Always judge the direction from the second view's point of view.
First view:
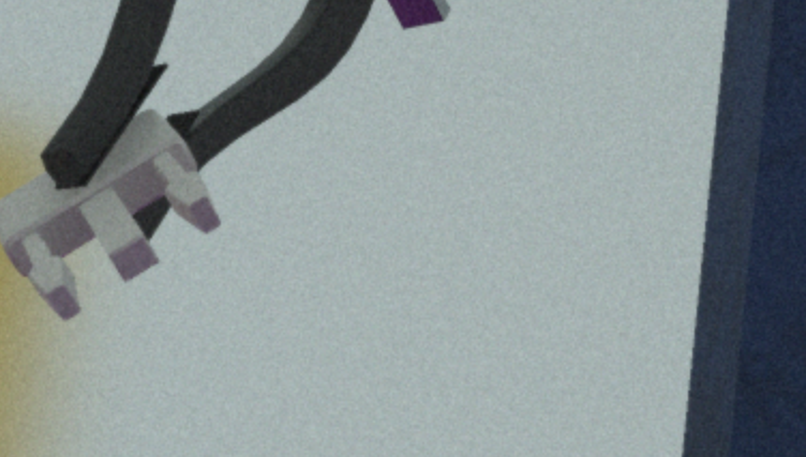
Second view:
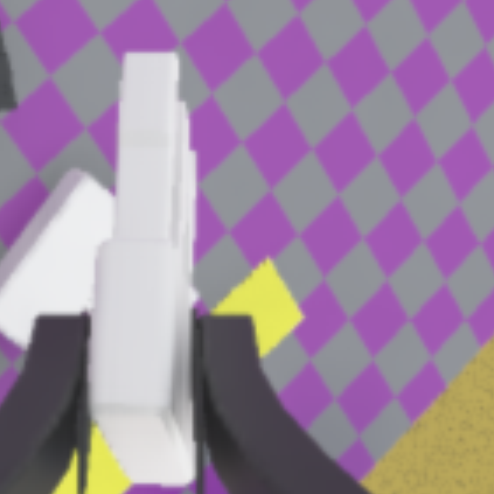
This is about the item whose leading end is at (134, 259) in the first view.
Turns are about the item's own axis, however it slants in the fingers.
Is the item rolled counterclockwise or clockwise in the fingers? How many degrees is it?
6° counterclockwise
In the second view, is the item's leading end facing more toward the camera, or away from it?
away
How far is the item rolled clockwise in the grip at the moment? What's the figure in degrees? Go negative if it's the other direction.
-6
